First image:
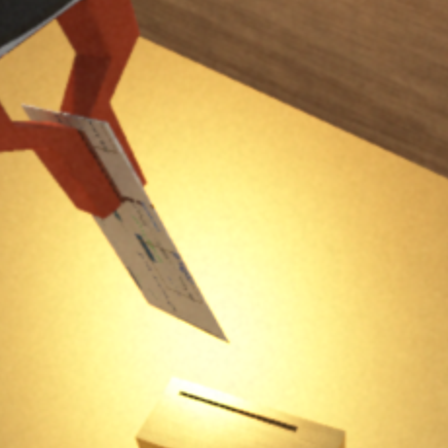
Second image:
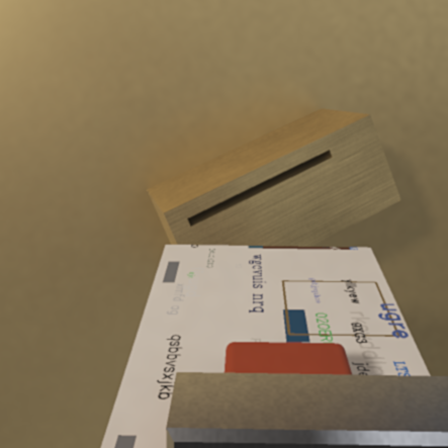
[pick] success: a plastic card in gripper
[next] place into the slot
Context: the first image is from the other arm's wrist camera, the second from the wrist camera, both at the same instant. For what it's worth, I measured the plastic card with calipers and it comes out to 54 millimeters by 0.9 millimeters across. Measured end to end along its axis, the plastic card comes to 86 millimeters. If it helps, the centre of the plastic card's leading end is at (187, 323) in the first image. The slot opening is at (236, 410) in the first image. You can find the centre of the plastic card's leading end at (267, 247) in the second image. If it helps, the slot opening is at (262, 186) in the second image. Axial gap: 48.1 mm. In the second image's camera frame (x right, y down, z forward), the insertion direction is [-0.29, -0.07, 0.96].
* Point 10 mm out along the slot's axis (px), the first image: (234, 396)
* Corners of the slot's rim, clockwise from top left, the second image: (187, 218), (329, 149), (332, 157), (190, 226)
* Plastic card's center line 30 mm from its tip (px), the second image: (272, 308)
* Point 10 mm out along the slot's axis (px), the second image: (271, 192)
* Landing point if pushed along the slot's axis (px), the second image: (222, 208)
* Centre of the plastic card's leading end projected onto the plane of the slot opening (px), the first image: (203, 401)

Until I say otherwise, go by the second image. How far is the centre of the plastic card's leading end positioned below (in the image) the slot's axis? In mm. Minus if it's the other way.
+6.7

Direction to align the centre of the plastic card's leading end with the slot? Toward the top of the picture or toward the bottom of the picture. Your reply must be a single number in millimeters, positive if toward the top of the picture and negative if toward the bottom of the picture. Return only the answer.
+6.7

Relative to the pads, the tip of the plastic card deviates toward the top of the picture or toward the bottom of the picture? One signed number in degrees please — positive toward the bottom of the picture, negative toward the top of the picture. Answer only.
0

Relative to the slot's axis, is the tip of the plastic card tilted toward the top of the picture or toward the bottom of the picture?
Up

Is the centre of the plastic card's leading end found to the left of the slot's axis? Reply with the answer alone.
Yes

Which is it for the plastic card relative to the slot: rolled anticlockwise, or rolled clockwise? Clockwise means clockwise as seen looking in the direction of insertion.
Clockwise

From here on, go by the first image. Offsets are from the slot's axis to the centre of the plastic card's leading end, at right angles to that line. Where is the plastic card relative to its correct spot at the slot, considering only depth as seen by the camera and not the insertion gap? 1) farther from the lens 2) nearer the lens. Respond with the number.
1

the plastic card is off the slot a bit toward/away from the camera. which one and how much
away, 8.1 mm

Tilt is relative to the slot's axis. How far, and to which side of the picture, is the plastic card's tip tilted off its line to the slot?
17° to the right

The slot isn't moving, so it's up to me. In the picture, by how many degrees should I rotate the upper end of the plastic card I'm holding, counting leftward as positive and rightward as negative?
-17°
